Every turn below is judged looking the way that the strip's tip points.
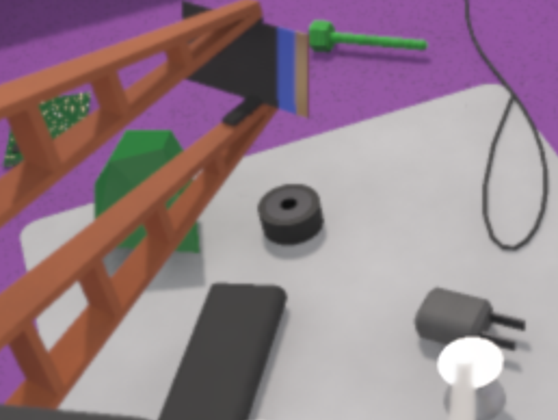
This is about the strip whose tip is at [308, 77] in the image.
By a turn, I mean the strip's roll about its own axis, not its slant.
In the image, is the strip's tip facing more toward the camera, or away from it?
toward
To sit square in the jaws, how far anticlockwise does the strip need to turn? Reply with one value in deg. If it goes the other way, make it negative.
-17
